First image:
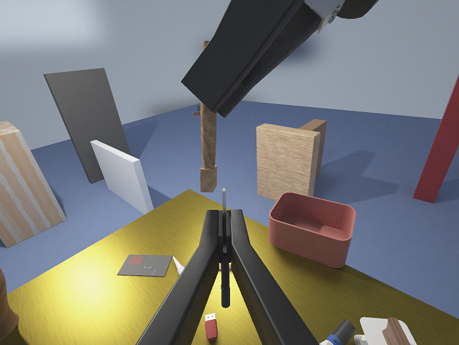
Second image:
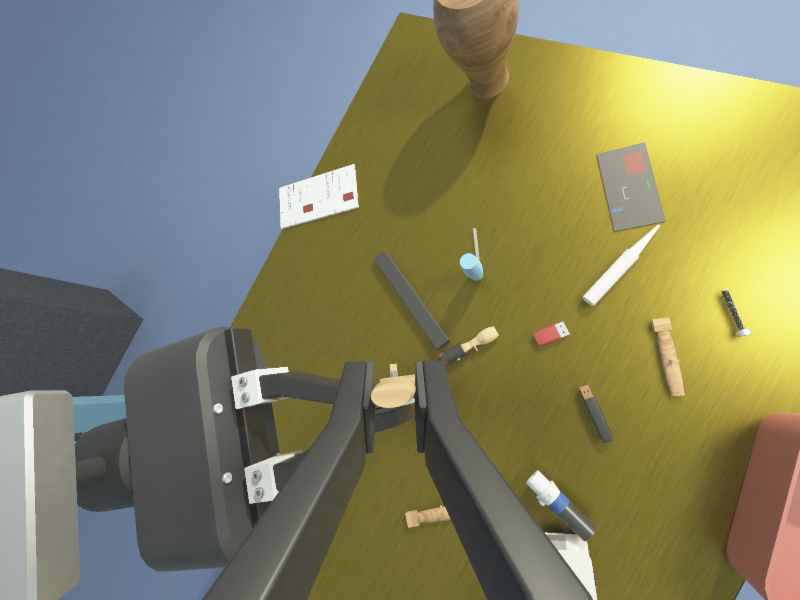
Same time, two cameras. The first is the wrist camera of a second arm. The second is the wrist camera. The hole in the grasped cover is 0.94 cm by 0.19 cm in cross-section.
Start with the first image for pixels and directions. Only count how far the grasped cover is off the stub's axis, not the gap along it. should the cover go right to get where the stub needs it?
yes
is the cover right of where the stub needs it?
no
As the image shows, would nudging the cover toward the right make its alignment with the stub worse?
No
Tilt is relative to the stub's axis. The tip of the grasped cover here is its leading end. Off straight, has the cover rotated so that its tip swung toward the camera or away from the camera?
Away from the camera
